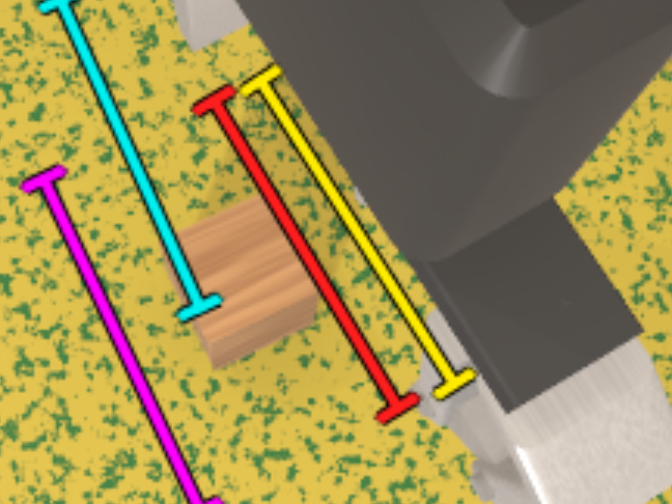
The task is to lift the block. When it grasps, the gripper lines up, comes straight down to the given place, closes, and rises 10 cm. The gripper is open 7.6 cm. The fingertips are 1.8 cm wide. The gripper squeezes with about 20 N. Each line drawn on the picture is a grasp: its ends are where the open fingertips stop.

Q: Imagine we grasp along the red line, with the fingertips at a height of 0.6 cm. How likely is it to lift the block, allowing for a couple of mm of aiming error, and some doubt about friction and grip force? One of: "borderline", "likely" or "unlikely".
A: likely
